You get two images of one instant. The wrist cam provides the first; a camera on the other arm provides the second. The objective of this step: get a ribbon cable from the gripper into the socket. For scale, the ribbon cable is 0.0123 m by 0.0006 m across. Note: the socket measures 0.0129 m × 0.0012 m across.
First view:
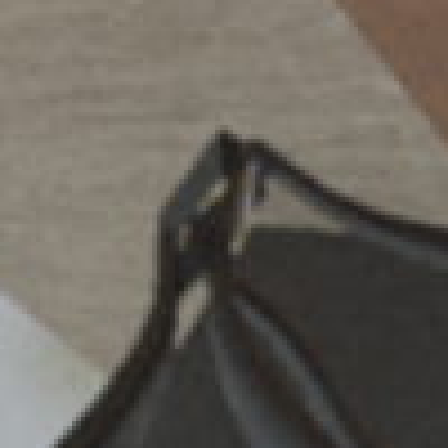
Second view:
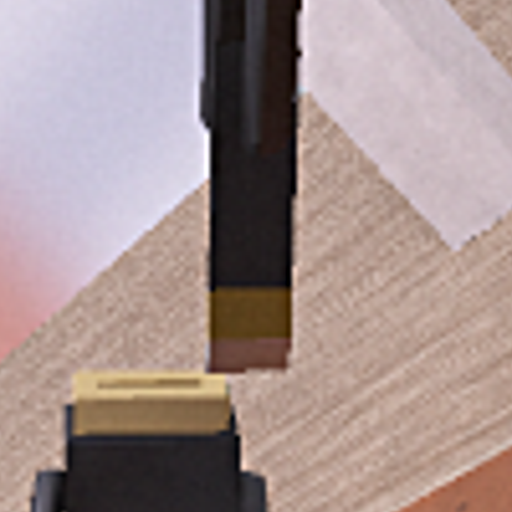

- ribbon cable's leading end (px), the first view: (250, 197)
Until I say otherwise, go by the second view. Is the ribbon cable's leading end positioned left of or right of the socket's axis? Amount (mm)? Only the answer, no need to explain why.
12.1 mm right
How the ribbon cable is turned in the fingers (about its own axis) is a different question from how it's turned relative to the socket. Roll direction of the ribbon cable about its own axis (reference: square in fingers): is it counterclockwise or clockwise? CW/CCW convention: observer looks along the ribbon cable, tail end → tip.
clockwise
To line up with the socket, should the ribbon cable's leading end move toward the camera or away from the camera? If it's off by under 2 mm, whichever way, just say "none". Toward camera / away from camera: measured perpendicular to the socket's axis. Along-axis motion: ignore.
none
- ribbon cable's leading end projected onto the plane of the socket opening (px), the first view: (250, 192)
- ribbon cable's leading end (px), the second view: (248, 371)
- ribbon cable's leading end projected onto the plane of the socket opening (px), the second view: (247, 383)
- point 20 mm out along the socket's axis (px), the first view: (206, 301)
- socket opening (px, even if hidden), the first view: (208, 241)
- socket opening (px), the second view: (150, 382)
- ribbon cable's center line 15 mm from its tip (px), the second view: (252, 247)
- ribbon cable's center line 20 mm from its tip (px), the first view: (217, 228)
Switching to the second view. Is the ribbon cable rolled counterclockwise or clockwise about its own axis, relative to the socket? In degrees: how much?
27° counterclockwise
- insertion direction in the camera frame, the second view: [-0.01, 0.82, 0.57]
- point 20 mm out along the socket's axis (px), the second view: (152, 227)
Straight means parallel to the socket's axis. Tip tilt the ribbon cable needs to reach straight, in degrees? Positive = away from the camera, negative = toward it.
+20°
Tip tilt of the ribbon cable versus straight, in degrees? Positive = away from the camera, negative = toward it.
-20°
